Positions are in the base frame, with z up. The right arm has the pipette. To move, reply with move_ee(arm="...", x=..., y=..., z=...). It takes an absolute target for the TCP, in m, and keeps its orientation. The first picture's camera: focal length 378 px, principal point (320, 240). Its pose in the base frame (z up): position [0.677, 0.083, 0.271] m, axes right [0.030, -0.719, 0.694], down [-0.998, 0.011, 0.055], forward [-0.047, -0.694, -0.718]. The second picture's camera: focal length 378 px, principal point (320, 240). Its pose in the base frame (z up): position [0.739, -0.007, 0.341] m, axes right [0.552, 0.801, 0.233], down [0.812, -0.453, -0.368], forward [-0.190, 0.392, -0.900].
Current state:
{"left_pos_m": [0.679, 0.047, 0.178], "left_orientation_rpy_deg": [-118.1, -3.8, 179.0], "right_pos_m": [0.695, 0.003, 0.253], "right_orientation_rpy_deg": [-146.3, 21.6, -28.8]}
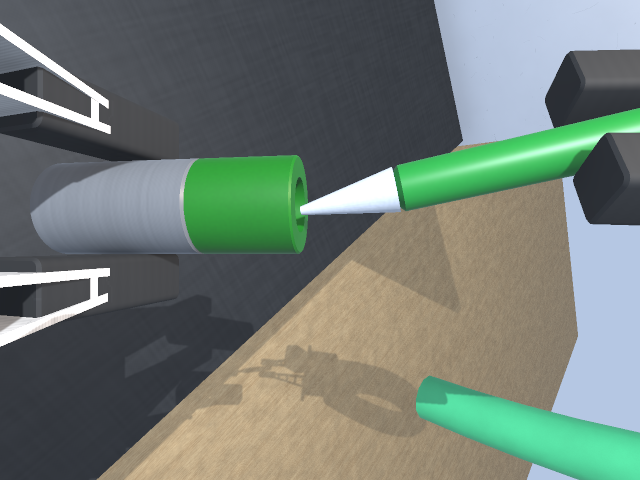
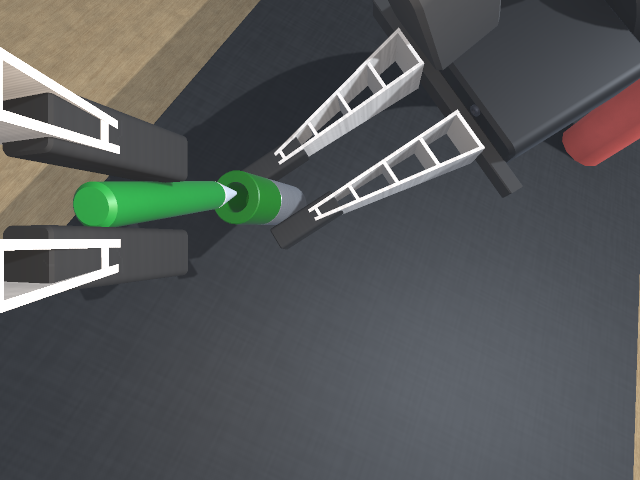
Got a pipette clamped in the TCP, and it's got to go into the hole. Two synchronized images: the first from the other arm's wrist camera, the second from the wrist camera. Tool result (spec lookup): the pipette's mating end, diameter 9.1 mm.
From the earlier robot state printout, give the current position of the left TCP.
[0.679, 0.047, 0.178]
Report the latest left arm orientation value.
[-118.1, -3.8, 179.0]
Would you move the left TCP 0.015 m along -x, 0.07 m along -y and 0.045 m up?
move_ee(arm="left", x=0.664, y=-0.023, z=0.223)
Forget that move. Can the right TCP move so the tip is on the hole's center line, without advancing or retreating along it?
move_ee(arm="right", x=0.696, y=0.002, z=0.252)
